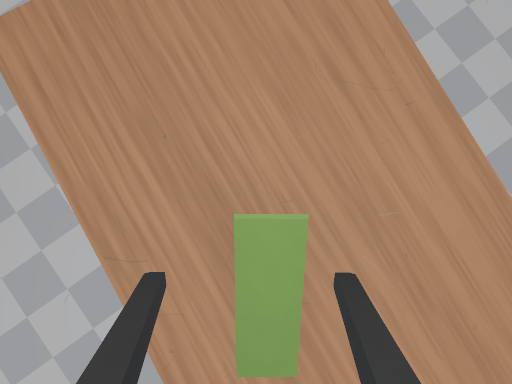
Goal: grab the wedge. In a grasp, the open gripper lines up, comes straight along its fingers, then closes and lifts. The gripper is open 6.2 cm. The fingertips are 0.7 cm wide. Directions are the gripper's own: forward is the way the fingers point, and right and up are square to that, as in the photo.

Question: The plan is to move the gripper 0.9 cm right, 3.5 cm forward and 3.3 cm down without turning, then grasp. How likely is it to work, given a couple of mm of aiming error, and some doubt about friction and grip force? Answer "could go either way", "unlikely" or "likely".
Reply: likely
